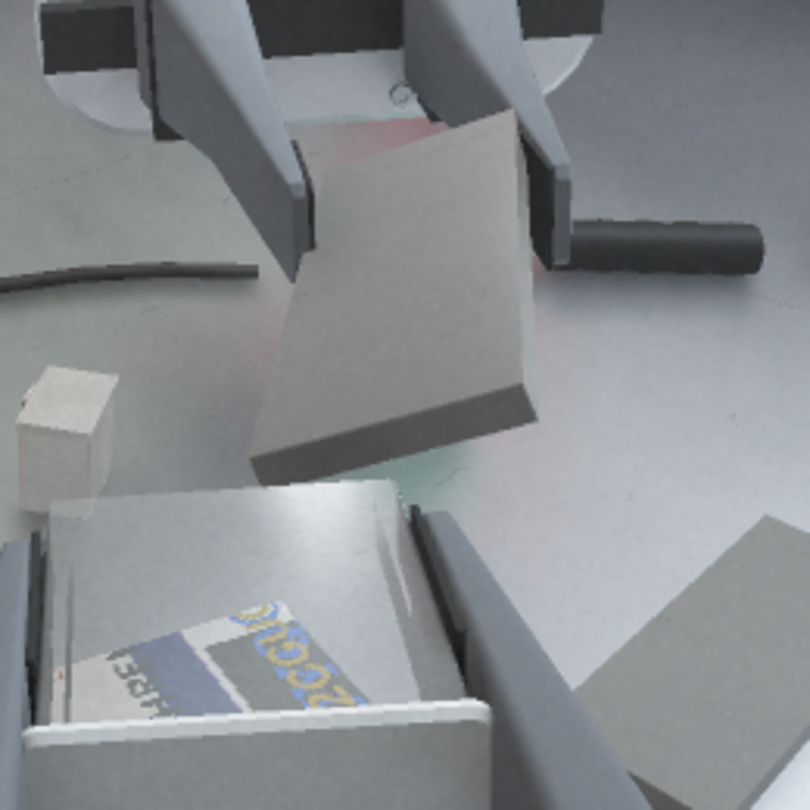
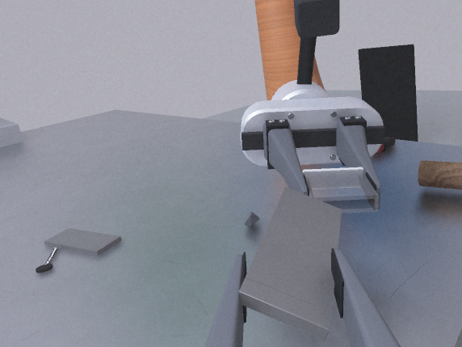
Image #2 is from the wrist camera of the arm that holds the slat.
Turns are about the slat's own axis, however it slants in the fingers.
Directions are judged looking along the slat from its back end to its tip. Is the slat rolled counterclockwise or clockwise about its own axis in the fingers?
clockwise
